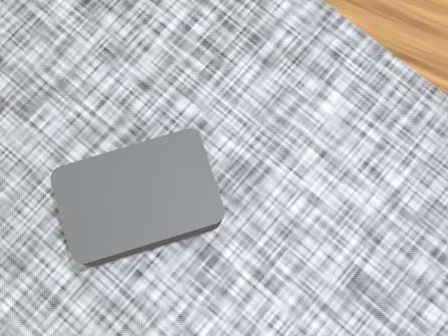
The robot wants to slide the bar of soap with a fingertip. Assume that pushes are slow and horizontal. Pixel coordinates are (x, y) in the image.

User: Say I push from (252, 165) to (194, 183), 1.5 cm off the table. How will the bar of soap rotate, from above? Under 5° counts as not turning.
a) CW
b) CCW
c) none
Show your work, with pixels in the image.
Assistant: In the image, it goes mostly left.
The center of mass is at (139, 199).
The push's line passes through the center of mass.
Pushing left, through the center of mass, slides it with almost no turn.
Answer: c
